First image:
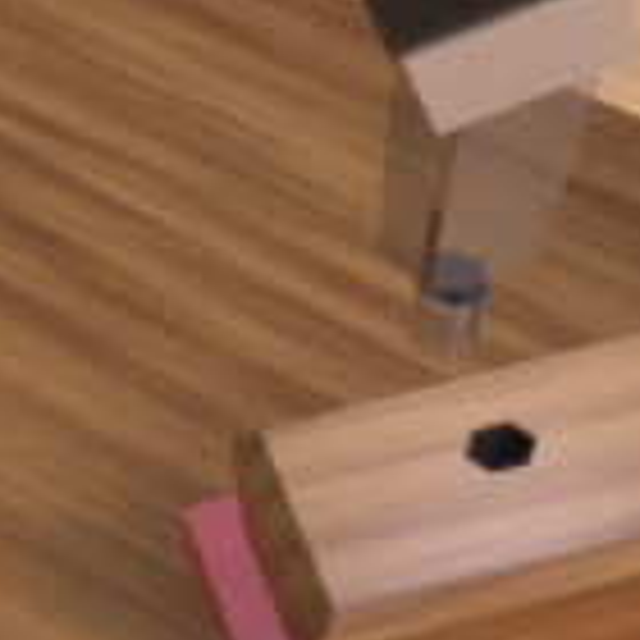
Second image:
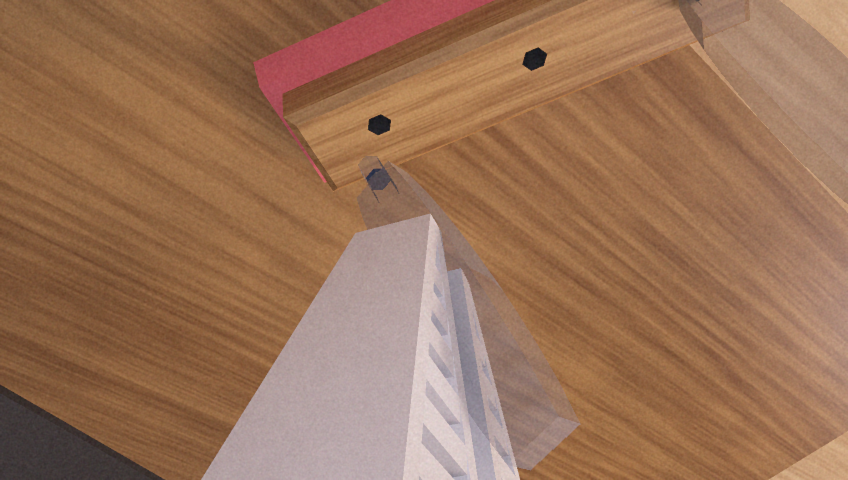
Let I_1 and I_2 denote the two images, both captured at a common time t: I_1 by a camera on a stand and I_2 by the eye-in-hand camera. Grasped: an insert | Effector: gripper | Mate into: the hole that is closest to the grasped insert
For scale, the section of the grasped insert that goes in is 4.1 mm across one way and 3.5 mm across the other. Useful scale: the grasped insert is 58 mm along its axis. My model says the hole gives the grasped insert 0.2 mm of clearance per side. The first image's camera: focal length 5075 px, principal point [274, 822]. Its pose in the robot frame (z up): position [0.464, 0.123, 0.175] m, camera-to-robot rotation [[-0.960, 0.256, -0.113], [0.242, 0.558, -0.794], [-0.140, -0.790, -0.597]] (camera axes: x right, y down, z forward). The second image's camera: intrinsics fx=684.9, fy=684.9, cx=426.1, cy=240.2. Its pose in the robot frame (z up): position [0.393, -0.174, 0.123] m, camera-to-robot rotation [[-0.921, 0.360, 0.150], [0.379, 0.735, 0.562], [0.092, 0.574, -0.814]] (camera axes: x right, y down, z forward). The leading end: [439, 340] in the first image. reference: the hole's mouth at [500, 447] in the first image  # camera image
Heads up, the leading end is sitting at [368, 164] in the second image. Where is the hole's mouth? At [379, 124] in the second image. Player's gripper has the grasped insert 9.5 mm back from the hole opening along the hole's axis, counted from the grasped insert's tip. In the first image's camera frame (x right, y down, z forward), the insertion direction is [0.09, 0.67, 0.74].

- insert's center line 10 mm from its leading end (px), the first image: [469, 203]
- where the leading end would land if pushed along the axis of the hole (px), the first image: [450, 459]
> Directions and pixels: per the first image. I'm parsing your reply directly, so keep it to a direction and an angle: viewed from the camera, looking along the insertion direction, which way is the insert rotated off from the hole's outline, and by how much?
counterclockwise 23°
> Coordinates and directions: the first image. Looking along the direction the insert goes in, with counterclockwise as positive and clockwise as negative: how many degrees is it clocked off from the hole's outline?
23°
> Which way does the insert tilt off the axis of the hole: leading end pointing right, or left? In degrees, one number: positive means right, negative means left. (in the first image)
-14
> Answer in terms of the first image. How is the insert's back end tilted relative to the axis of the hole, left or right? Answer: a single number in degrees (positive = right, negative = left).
+14
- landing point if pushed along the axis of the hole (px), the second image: [363, 131]
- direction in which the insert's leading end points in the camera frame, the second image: [-0.38, -0.60, 0.70]
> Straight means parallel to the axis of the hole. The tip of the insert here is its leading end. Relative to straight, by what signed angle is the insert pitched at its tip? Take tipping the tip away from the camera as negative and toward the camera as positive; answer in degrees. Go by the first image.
+3°
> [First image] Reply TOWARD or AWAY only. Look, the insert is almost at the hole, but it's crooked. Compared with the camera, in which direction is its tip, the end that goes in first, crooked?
TOWARD
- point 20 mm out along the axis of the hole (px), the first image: [479, 188]
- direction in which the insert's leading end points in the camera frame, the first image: [-0.15, 0.71, 0.69]
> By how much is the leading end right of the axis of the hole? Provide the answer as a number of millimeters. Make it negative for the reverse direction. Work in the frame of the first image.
-3
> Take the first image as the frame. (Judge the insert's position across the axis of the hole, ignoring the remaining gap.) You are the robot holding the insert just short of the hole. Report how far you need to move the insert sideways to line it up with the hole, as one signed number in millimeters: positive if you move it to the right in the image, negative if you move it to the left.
+3 mm
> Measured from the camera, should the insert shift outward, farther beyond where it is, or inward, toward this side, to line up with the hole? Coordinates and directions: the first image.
Outward
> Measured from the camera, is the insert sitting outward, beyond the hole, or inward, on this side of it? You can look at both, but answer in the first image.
Inward
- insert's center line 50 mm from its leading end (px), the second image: [507, 386]
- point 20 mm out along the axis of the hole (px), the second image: [393, 199]
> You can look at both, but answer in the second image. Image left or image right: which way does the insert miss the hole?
Image left
